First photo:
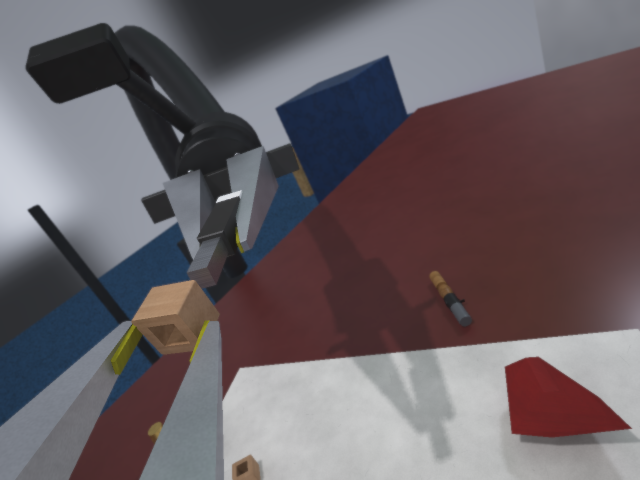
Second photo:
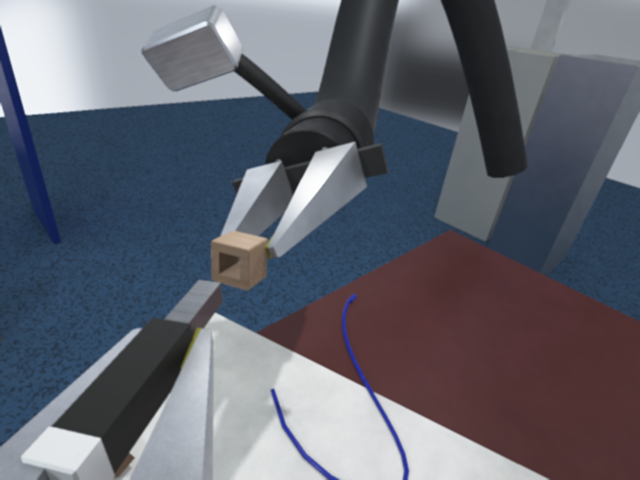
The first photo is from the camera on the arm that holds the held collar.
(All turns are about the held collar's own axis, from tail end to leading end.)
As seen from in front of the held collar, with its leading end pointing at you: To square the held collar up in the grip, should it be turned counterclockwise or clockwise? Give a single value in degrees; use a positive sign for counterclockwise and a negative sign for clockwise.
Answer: 20

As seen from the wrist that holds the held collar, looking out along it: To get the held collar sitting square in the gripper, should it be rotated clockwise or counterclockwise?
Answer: Clockwise
